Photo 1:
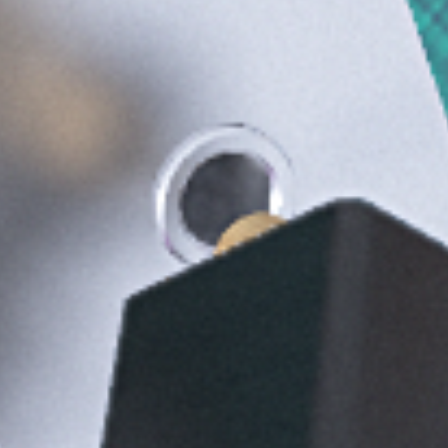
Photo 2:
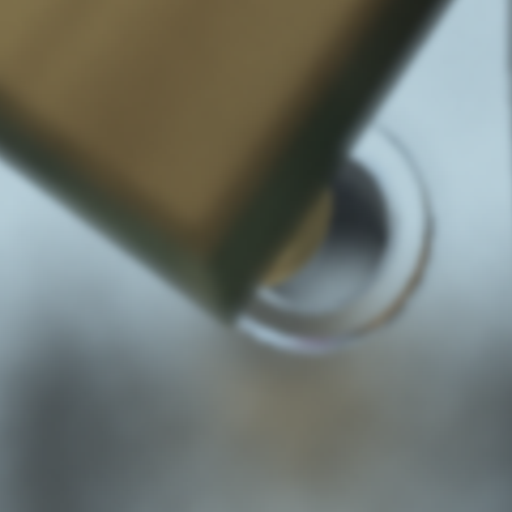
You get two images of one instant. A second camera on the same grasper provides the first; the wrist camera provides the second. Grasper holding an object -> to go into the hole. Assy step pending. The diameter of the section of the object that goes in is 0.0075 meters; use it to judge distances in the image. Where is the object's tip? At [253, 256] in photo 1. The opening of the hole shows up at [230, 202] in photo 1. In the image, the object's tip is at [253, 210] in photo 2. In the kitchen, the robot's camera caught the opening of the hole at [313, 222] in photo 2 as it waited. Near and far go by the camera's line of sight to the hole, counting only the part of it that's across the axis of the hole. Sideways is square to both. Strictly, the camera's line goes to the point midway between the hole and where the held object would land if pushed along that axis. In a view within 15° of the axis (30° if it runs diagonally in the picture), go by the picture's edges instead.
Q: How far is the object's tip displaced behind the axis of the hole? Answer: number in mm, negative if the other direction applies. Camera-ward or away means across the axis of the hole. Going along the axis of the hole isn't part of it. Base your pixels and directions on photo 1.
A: -2.1
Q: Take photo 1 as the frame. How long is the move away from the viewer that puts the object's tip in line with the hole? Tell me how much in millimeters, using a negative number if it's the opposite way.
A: 2.1
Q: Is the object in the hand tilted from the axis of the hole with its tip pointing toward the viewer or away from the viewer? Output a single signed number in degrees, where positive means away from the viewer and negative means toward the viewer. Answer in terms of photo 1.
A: 0.0
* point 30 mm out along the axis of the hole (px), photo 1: [412, 340]
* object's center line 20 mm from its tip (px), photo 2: [221, 95]
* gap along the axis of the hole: 10.9 mm
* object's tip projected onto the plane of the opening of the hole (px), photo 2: [267, 259]
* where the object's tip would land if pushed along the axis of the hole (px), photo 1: [195, 210]
